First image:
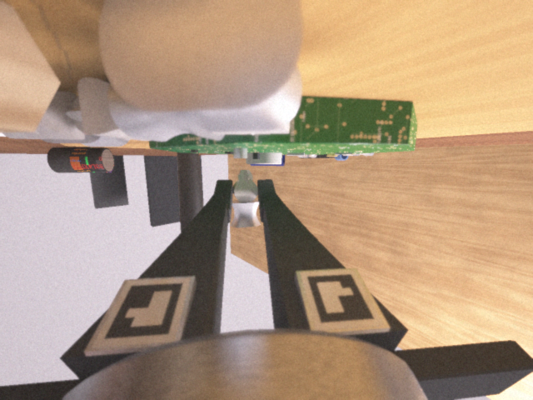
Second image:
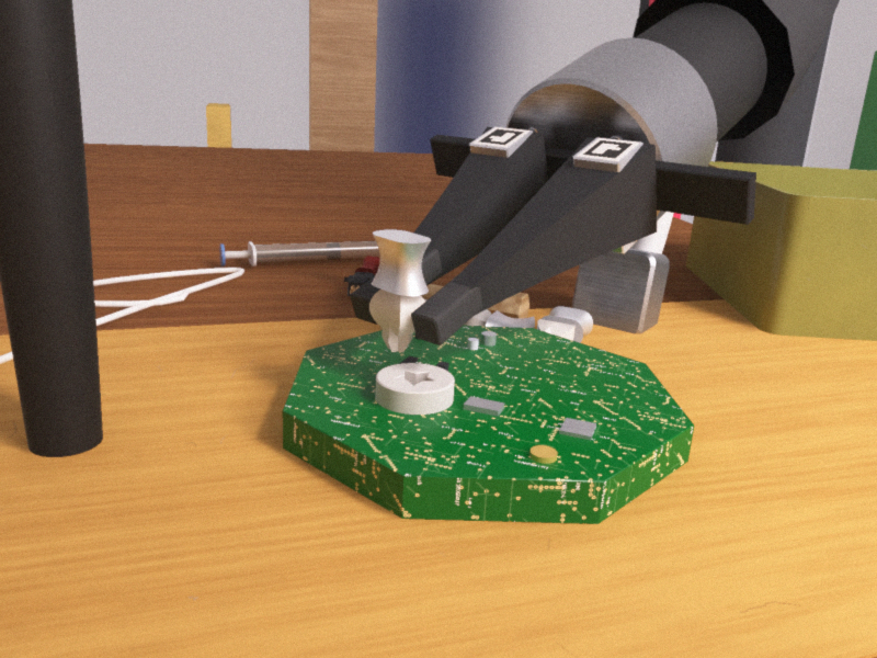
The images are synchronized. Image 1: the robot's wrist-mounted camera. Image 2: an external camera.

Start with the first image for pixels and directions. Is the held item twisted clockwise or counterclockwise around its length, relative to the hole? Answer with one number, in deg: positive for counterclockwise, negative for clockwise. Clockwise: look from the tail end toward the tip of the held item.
-28
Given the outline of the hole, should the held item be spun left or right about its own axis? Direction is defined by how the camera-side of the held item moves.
left
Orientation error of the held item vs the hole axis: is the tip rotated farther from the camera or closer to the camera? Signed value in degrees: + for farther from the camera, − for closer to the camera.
0
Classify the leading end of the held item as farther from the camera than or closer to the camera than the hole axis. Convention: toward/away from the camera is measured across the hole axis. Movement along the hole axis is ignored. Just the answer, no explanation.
closer
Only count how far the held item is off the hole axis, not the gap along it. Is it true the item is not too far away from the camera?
Yes
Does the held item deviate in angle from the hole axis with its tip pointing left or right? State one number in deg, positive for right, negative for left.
0
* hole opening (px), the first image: [263, 163]
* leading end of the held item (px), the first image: [244, 170]
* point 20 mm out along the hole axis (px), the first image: [263, 195]
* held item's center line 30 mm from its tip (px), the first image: [245, 218]
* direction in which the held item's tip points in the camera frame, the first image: [0.00, -0.98, -0.18]
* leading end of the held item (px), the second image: [397, 349]
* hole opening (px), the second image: [415, 376]
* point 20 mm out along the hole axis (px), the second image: [418, 309]
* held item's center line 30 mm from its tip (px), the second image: [401, 250]
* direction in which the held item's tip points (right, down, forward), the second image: [-0.05, 0.95, 0.32]
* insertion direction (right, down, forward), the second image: [-0.05, 0.95, 0.32]
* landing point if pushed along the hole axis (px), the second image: [396, 361]
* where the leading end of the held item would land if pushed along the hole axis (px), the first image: [244, 164]
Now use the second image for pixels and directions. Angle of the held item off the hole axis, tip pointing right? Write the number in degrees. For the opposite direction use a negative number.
0
